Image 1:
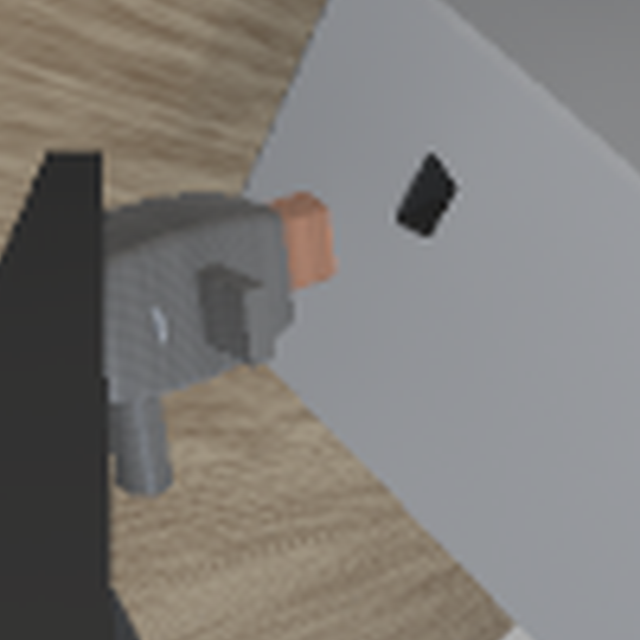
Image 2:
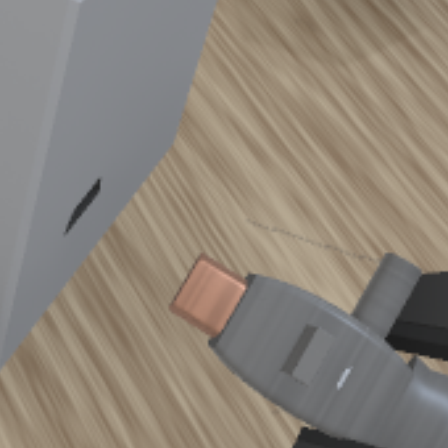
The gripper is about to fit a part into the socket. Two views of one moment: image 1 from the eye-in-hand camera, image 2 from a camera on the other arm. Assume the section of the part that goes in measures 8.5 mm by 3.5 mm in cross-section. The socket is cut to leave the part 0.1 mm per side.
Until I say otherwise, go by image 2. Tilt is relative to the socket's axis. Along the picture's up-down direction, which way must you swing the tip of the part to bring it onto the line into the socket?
Downward
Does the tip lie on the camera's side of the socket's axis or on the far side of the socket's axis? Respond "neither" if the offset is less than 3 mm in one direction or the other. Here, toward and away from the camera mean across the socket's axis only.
neither
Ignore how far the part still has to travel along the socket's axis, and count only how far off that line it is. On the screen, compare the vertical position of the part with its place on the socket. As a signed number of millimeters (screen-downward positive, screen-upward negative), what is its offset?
+1.9 mm
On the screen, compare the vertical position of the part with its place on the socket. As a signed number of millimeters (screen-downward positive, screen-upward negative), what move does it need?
-1.9 mm
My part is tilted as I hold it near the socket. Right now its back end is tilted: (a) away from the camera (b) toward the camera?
a
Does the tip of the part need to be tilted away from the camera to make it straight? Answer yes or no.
yes
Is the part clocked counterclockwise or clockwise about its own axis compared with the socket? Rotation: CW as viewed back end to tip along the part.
Counterclockwise
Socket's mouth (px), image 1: (427, 199)
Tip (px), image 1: (321, 237)
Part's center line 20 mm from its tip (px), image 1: (130, 304)
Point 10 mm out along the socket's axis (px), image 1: (362, 234)
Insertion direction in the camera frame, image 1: [0.72, -0.37, 0.58]
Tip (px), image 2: (185, 280)
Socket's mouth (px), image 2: (84, 204)
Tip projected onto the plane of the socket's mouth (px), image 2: (76, 216)
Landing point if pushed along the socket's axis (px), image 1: (427, 181)
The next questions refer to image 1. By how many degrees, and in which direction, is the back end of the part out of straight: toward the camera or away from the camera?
11°, away from the camera
